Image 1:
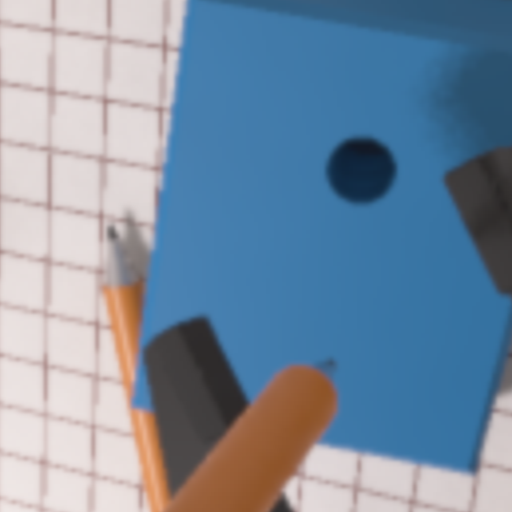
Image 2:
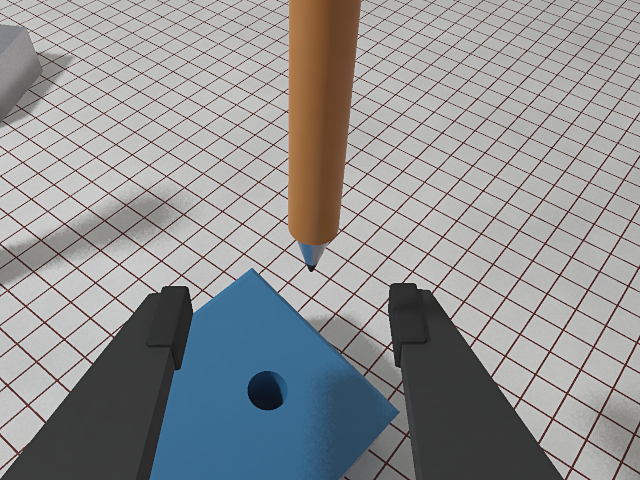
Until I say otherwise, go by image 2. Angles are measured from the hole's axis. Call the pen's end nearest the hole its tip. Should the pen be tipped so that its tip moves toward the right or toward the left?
Its tip should move toward the left.
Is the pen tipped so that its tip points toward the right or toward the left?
Its tip points toward the right.
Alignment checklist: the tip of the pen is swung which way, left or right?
right
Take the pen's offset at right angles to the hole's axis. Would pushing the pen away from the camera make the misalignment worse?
No
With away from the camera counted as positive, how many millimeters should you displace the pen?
1.2 mm
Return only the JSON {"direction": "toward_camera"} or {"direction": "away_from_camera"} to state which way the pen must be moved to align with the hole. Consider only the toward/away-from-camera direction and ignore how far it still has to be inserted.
{"direction": "away_from_camera"}
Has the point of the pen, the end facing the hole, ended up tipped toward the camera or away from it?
Toward the camera
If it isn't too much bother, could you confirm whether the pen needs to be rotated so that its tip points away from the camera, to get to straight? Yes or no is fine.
Yes
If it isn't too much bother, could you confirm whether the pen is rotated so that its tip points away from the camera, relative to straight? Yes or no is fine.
No
